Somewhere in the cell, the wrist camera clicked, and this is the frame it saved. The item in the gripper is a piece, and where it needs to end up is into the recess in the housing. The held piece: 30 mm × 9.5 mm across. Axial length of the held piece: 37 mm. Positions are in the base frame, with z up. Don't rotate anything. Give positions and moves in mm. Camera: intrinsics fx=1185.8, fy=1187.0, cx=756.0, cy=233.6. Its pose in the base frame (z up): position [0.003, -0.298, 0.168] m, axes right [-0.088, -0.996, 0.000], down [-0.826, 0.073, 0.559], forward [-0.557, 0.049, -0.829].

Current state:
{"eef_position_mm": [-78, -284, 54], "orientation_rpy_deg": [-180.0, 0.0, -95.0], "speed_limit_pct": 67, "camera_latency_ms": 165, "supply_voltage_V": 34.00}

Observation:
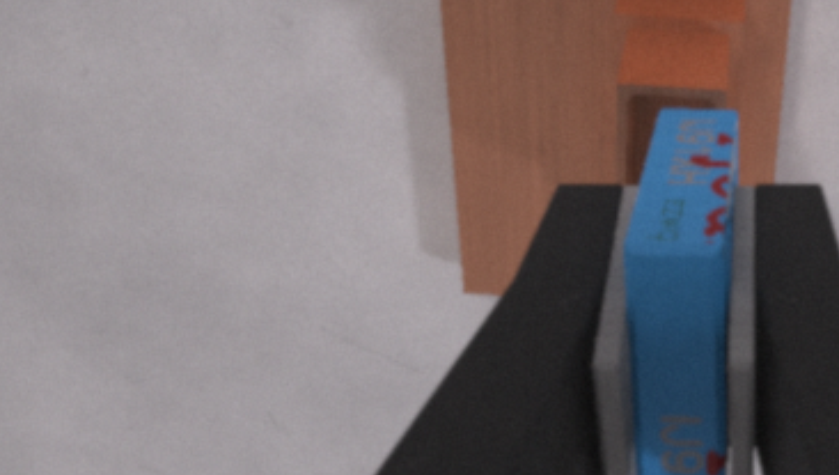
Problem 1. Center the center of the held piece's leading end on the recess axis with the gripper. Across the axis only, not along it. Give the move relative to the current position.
[-2, 5, 0]
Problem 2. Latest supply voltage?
34.00 V
